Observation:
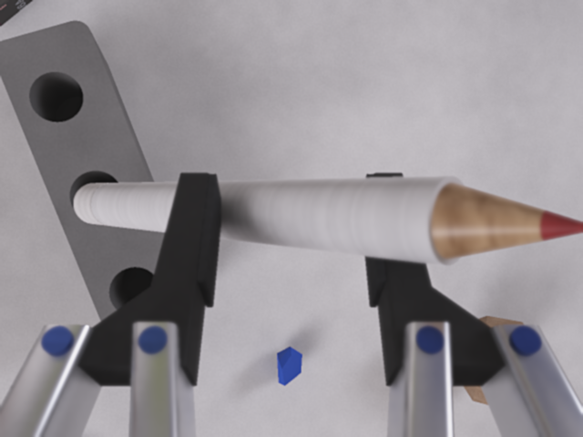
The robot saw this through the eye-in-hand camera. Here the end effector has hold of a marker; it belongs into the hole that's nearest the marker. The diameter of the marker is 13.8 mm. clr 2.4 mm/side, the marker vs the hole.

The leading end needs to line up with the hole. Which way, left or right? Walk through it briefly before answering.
Leading end at [92, 203], hole at [96, 195]
Gap along the axis ≈ 16.3 mm
Pushed straight in, it lands at [101, 205]
Its miss has a component of 5.0 px right
Scale that way ≈ 2.84 px/mm
Offset = 5.0 / 2.84 = 1.8 mm
So: Left
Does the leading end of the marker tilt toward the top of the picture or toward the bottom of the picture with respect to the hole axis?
Up
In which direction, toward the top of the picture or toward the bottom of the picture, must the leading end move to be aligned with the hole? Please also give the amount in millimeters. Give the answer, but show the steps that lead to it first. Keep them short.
Leading end at [92, 203], hole at [96, 195]
Gap along the axis ≈ 16.3 mm
Pushed straight in, it lands at [101, 205]
Its miss has a component of 9.6 px toward the bottom of the picture
Scale that way ≈ 2.68 px/mm
Offset = 9.6 / 2.68 = 3.6 mm
So: 3.6 mm up
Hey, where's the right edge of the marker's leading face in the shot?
[109, 203]
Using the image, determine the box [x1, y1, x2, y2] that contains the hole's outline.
[69, 170, 122, 220]
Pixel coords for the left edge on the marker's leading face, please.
[75, 203]
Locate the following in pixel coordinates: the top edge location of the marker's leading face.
[93, 186]
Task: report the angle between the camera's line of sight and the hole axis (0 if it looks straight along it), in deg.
10
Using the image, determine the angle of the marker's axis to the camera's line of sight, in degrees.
23
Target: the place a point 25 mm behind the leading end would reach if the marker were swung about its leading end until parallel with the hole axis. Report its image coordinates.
[76, 200]
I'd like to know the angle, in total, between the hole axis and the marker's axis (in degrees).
33
